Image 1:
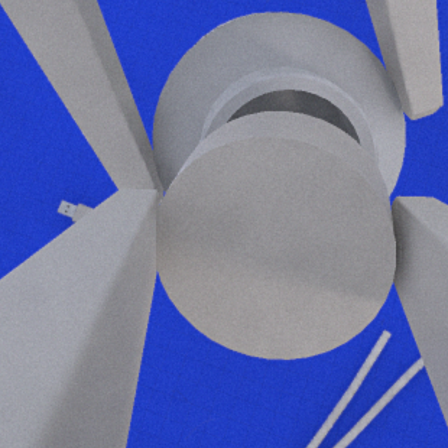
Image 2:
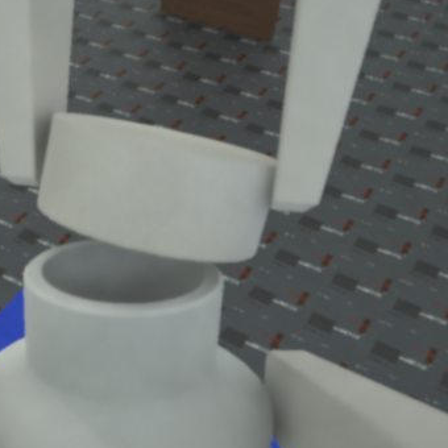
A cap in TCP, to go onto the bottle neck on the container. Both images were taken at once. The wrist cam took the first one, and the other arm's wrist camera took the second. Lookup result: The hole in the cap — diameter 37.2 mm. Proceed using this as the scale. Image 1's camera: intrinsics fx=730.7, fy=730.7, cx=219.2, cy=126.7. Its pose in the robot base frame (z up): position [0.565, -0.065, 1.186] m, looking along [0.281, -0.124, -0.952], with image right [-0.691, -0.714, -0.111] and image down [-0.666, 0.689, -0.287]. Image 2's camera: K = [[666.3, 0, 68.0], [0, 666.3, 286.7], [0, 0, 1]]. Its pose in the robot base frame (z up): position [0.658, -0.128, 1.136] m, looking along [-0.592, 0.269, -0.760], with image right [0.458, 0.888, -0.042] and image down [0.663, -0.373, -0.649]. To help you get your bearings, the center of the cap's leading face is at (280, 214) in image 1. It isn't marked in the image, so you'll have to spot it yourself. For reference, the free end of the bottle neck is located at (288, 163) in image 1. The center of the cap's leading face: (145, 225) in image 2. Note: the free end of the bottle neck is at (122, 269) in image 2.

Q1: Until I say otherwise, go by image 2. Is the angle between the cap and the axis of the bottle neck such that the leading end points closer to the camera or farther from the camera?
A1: closer
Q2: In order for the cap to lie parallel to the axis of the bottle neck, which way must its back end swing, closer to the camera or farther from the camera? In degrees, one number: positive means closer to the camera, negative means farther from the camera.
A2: 5
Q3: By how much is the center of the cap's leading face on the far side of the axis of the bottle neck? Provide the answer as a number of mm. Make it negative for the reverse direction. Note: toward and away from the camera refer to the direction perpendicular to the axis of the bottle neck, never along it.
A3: 7.9
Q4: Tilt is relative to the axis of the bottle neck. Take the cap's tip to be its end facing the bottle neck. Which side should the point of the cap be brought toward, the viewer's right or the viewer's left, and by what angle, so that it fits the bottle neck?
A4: The viewer's right, 11°
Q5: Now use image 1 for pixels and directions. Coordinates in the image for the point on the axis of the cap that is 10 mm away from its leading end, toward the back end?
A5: (275, 237)
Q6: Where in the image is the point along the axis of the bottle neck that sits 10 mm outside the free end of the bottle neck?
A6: (292, 175)
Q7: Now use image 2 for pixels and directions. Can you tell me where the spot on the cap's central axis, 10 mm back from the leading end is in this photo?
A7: (158, 172)
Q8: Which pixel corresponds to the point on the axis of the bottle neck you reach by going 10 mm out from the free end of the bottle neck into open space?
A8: (124, 215)
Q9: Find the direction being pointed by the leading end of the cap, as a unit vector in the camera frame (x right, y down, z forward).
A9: [-0.19, 0.93, 0.32]
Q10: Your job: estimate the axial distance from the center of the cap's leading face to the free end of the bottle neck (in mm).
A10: 5.9
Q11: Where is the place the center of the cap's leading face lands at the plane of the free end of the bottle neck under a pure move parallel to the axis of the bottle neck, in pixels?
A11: (143, 254)
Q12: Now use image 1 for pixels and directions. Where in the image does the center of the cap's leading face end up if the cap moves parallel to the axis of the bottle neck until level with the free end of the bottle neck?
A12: (277, 206)
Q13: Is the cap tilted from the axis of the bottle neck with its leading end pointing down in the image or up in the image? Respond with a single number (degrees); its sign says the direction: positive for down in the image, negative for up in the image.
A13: -8
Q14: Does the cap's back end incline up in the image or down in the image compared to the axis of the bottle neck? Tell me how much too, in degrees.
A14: 8 deg down
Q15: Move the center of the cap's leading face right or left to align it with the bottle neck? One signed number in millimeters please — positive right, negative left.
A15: 1.9
